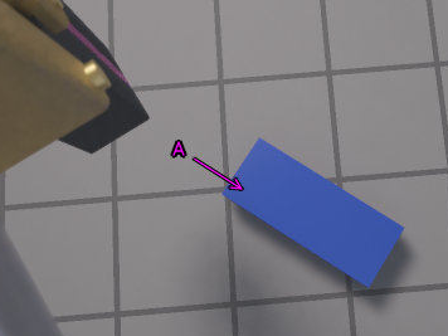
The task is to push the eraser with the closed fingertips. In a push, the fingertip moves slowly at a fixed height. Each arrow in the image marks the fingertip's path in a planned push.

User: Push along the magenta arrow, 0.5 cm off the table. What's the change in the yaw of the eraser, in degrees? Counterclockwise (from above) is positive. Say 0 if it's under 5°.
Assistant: 0
